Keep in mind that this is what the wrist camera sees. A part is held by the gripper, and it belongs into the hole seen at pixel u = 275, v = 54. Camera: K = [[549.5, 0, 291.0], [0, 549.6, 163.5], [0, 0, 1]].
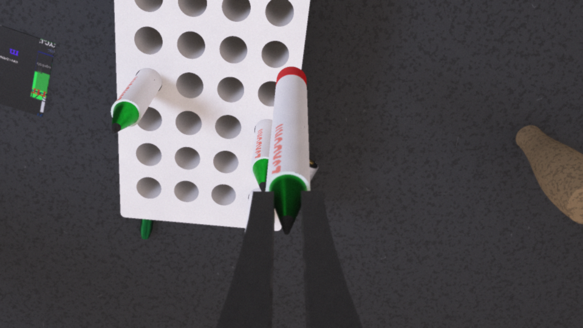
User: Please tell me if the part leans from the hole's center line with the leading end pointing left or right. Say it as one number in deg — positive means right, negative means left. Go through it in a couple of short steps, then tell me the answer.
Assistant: Leading end at [291, 79]
50 mm back along its center line: [289, 131]
If it were straight, that would be at [293, 126]
The difference has a component of 3.2 px left
At about 2.92 px/mm, that's 3.2 / 2.92 = 1.1 mm
Its back end leans asin(1.1 / 50) = 1° that way, so its leading end points right
Final answer: +1
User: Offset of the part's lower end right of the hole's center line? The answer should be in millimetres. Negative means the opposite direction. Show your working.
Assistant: Leading end at [291, 79], hole at [275, 54]
Gap along the axis ≈ 37.7 mm
Pushed straight in, it lands at [290, 55]
Its miss has a component of 15.4 px right
Scale that way ≈ 2.07 px/mm
Offset = 15.4 / 2.07 = 7.4 mm
Final answer: +7.4
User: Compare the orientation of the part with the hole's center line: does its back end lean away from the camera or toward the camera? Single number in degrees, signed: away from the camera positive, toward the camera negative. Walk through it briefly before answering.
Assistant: If it were straight, the part would be seen about 18° from end-on
It's seen about 21° from end-on
Its back end leans 21 - 18 = 3° away from the camera, so its leading end points toward the camera
Final answer: +3
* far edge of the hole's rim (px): [275, 68]
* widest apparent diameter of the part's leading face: 25 px
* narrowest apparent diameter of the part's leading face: 24 px
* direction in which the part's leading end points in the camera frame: [0.01, -0.49, 0.87]
